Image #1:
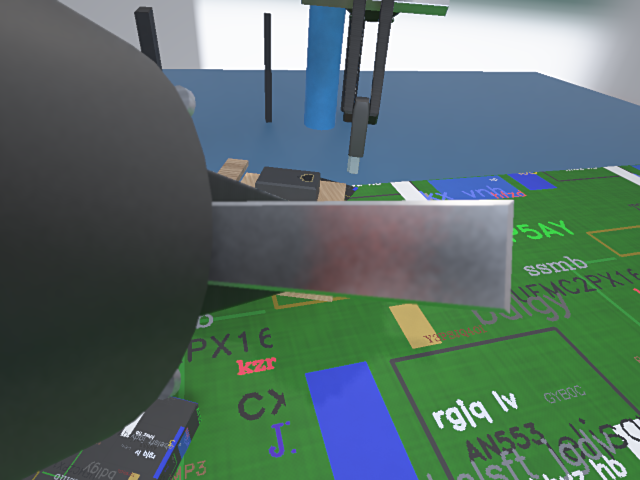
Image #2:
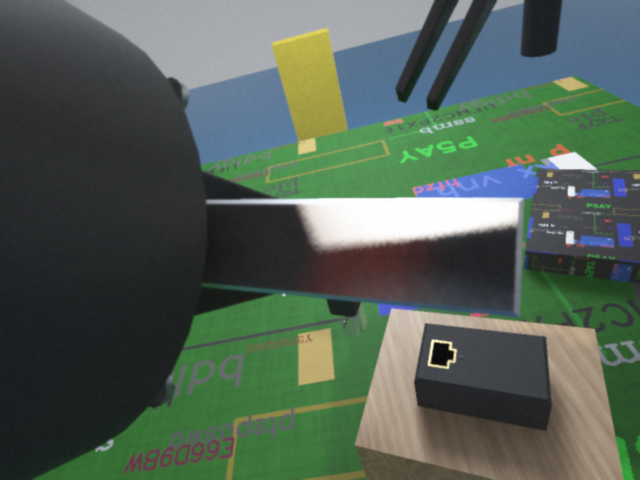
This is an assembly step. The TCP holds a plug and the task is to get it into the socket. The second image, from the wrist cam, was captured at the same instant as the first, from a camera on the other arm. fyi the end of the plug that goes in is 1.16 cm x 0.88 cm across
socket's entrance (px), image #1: (308, 177)
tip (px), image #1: (353, 170)
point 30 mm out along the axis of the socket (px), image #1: (310, 143)
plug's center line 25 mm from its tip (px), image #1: (357, 141)
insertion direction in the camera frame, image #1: [-0.06, 0.82, 0.58]
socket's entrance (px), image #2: (440, 353)
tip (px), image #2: (353, 325)
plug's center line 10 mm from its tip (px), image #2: (349, 310)
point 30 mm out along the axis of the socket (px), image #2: (436, 305)
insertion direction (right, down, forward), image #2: [0.23, 0.78, 0.59]
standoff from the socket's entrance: 11 mm
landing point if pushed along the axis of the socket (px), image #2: (358, 341)
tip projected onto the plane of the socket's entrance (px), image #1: (352, 183)

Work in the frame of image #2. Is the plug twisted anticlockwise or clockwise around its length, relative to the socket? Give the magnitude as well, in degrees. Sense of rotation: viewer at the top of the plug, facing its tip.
0°

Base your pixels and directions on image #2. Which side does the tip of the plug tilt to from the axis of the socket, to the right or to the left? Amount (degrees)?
0°

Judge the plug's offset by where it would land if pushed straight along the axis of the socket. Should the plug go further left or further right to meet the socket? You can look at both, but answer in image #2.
right

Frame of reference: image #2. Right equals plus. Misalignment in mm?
-34 mm

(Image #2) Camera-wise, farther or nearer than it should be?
Farther

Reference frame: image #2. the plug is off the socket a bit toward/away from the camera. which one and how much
away, 13 mm

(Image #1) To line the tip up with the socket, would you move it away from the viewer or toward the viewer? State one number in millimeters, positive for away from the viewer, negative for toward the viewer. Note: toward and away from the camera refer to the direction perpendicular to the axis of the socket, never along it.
3

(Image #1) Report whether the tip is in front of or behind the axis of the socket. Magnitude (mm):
3 mm in front
